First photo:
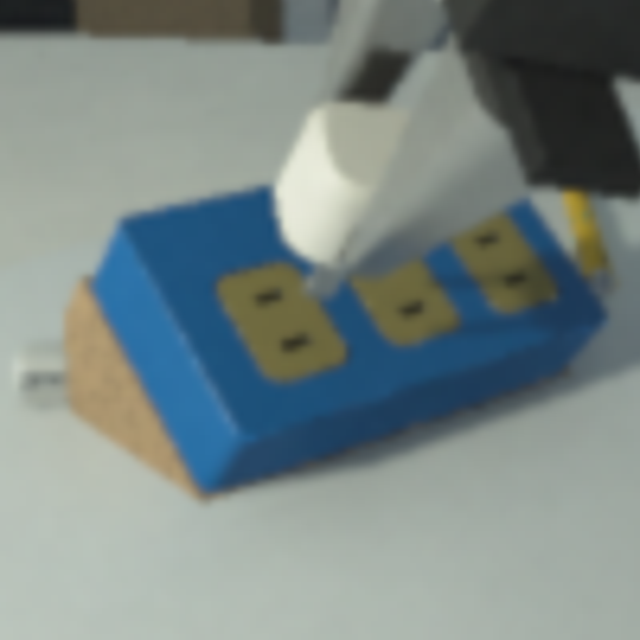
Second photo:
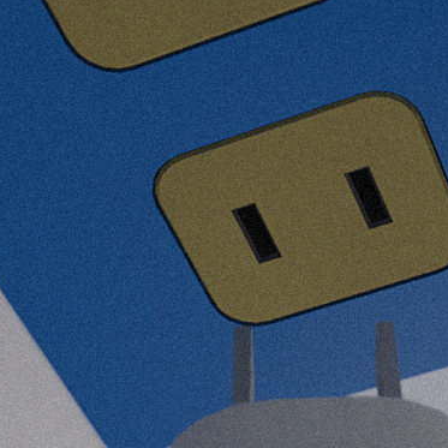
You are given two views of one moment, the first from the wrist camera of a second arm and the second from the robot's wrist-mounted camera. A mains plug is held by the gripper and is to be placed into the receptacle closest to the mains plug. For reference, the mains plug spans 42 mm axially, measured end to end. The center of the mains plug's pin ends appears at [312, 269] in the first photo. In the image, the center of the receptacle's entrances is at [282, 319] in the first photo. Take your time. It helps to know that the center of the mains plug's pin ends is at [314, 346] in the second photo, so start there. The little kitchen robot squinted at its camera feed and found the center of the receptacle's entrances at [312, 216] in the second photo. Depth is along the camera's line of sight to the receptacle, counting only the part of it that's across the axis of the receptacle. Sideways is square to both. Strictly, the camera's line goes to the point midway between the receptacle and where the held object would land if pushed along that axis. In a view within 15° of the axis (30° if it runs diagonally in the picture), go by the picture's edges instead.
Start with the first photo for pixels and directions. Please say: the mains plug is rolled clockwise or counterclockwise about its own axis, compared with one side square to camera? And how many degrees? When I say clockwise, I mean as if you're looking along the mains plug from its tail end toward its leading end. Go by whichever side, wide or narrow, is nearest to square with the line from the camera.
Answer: Unclear from this view: probably between 16° counterclockwise and 48° counterclockwise. I'd look again from closer, or from another side.

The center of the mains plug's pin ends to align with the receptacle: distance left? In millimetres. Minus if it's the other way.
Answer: -0.5

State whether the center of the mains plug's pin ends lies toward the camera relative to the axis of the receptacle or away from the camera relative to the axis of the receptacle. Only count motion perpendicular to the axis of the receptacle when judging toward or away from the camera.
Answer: toward

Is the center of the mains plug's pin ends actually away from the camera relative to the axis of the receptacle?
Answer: no

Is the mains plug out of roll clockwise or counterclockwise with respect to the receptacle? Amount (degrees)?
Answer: 21° clockwise

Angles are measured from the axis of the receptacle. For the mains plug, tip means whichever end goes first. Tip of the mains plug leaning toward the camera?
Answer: No

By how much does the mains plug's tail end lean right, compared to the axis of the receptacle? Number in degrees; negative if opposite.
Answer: -1
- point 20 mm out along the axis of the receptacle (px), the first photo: [316, 266]
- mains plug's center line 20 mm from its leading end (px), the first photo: [344, 213]
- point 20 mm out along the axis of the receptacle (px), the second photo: [306, 339]
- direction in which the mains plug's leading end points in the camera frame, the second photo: [-0.05, -0.57, 0.82]
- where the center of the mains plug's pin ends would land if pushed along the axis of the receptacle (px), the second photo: [318, 224]
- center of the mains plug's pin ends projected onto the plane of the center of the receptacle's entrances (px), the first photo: [278, 321]

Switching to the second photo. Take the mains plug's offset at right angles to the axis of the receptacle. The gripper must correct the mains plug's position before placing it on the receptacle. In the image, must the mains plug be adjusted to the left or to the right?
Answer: To the left

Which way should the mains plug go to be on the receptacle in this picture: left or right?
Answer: left
